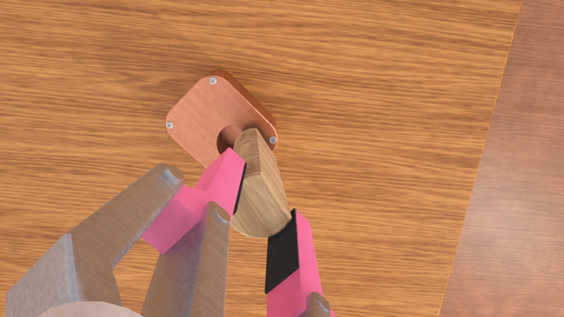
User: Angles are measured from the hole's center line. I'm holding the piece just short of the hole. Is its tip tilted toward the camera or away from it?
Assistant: Away from the camera.
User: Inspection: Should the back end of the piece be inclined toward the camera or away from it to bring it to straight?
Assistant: The back end should be inclined 6° away from the camera.
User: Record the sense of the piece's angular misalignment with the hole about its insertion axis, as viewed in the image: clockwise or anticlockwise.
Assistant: clockwise
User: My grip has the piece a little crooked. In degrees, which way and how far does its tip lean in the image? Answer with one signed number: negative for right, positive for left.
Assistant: 2°
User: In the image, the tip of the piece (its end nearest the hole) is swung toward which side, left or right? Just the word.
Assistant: left
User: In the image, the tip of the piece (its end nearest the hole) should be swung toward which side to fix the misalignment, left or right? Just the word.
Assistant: right
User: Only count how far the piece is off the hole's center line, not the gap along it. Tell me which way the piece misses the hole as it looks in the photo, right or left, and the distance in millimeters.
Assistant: Right, 10.2 millimeters
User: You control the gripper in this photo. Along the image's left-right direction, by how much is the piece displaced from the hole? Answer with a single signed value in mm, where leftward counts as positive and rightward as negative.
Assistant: -10.2 mm
